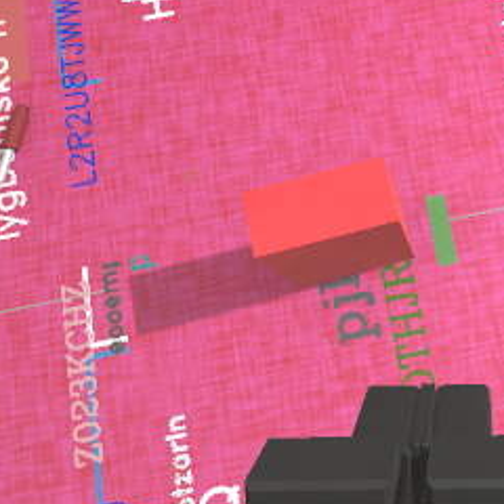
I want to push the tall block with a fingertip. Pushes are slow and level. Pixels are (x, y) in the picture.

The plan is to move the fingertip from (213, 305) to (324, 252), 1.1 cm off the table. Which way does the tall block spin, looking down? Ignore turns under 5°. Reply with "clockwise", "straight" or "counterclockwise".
straight
